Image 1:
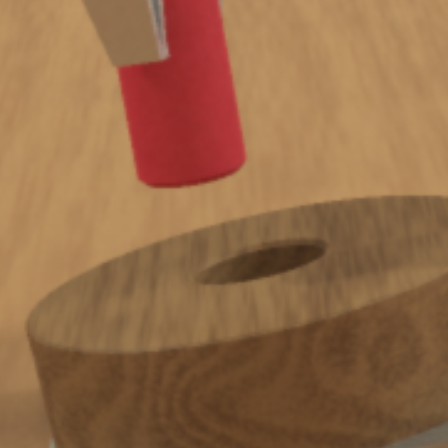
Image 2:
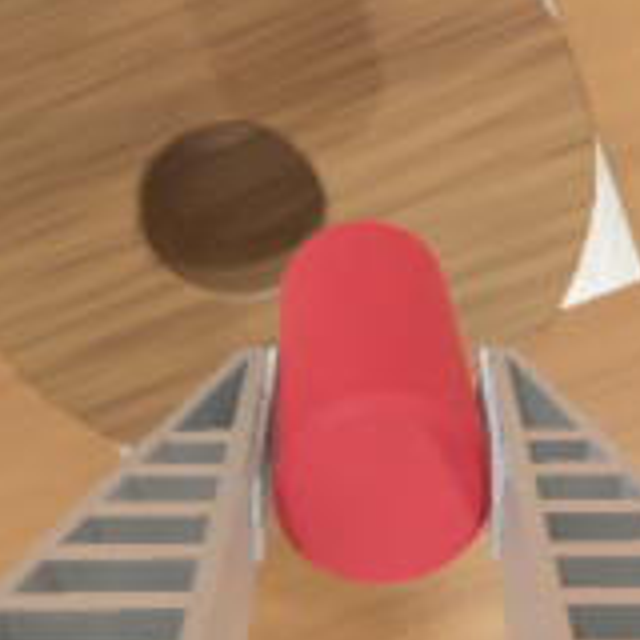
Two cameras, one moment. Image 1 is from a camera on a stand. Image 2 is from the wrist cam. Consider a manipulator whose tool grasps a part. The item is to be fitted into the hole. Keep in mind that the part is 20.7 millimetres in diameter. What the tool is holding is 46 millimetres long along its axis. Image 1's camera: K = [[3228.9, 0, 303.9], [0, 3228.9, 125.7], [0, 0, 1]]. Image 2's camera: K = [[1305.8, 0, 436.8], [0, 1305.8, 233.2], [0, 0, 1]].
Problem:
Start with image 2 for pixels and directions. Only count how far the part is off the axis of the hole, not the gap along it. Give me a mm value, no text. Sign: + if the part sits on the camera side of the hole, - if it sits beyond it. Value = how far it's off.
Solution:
-1
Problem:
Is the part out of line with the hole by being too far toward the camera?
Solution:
No
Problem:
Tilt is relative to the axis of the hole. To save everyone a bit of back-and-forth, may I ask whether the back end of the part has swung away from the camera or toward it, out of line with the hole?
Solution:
Toward
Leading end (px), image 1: (193, 174)
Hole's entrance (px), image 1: (259, 261)
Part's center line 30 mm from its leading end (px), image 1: (164, 18)
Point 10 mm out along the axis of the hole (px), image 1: (247, 211)
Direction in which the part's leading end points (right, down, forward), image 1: [0.17, 0.96, 0.22]
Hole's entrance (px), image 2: (233, 214)
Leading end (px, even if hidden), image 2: (363, 294)
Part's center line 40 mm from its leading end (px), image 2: (381, 462)
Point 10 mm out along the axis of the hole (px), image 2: (229, 244)
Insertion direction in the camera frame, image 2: [-0.10, -0.41, 0.91]
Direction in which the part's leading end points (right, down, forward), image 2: [-0.10, -0.36, 0.93]
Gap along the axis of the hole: 22 mm
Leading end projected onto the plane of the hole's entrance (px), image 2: (355, 222)
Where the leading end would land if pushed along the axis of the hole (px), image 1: (219, 289)
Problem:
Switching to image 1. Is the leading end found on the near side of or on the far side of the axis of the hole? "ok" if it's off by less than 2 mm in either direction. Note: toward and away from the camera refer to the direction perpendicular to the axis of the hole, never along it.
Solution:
Near side
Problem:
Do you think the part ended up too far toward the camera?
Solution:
Yes
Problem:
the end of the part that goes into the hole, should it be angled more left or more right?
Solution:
right
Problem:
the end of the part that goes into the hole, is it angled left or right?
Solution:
left
